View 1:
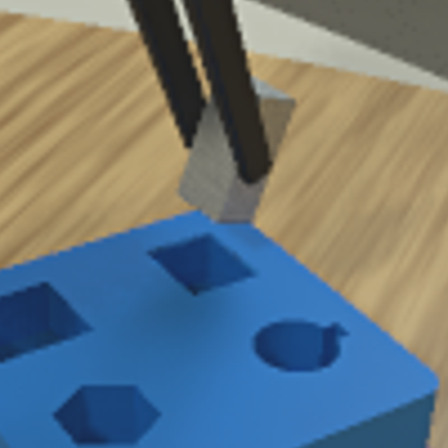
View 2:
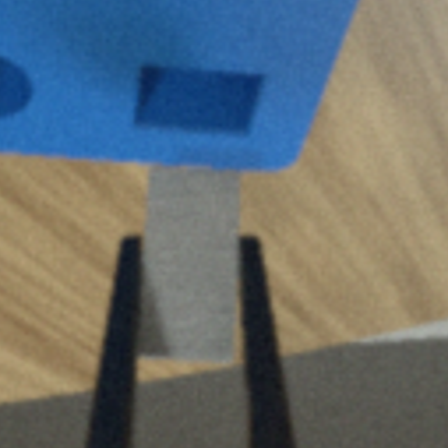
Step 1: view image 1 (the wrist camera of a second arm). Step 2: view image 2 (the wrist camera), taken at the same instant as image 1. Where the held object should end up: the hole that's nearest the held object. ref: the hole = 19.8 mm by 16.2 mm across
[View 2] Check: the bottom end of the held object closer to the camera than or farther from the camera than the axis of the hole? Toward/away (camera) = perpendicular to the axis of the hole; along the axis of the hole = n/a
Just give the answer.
farther

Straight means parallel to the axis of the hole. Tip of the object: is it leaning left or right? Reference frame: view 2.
Right.

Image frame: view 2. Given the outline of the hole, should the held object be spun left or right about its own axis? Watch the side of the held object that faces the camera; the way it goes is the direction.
right

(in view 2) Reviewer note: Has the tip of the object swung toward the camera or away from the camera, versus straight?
The tip has swung 20° toward the camera.

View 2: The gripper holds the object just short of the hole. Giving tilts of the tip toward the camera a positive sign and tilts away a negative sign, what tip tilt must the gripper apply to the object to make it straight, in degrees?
-20°
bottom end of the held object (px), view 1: (213, 209)
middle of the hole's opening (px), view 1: (202, 262)
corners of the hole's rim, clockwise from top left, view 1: (148, 251), (209, 233), (256, 273), (194, 293)
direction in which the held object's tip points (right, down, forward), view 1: [-0.30, 0.80, 0.51]
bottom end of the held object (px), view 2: (195, 176)
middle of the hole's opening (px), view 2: (196, 103)
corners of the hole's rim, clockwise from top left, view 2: (141, 67), (263, 77), (245, 135), (134, 127)
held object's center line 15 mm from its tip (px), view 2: (190, 268)
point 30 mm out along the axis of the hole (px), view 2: (197, 262)
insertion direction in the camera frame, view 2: [0.00, -0.79, 0.61]
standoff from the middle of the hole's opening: 12.9 mm
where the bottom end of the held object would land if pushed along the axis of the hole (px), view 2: (194, 113)
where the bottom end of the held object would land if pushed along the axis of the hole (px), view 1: (212, 258)
